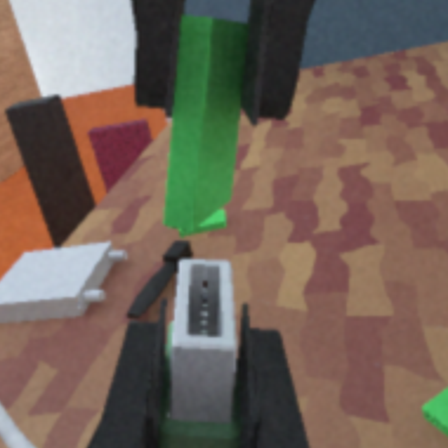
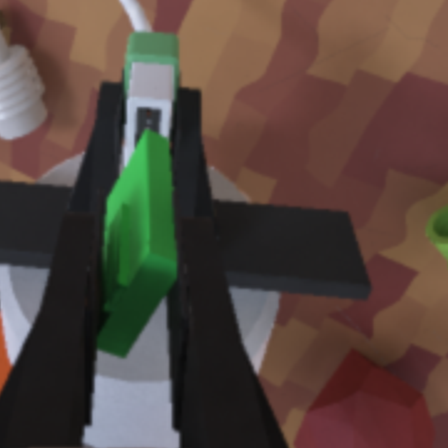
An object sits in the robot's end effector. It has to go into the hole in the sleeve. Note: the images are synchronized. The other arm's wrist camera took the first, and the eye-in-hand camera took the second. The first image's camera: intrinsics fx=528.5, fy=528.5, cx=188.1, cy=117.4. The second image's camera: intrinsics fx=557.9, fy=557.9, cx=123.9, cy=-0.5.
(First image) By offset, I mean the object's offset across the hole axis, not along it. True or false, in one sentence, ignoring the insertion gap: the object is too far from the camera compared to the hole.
True, it is too far from the camera.
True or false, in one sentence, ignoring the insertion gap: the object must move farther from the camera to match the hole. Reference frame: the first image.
False, it must not move farther from the camera.
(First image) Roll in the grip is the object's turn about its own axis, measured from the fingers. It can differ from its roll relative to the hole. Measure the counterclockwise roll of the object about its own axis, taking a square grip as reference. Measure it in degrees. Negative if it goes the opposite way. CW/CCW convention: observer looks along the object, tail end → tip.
-23
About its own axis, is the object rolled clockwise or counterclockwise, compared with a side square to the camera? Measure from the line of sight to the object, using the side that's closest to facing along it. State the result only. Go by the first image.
Clockwise
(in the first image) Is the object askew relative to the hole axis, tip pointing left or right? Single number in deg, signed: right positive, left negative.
-3
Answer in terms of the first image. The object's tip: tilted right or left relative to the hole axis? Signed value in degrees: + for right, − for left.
-3
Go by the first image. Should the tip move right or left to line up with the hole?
Right
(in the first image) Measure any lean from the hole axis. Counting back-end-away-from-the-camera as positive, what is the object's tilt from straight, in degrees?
7 degrees
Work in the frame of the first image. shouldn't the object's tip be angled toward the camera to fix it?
no
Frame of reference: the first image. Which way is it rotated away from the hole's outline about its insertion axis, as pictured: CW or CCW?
CW
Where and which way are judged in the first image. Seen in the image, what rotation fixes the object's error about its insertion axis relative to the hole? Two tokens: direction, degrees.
anticlockwise 22
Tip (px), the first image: (199,212)
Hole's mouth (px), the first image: (205,296)
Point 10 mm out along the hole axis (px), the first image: (208,237)
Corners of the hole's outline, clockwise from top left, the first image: (190,263), (220,265), (223,337), (186,335)
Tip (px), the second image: (137,169)
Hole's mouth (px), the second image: (146,142)
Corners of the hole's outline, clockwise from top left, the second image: (136,106), (162,108), (156,175), (132,173)
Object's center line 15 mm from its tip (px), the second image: (136,230)
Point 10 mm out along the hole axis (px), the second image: (144,179)
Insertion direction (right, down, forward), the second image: [0.08, -0.46, 0.88]
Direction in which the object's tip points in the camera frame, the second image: [0.03, -0.35, 0.94]
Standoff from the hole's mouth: 12 mm
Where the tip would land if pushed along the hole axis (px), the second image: (140,125)
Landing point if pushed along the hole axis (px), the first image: (196,280)
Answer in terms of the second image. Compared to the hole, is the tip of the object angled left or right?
Left.
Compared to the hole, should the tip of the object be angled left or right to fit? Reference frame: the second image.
Right.
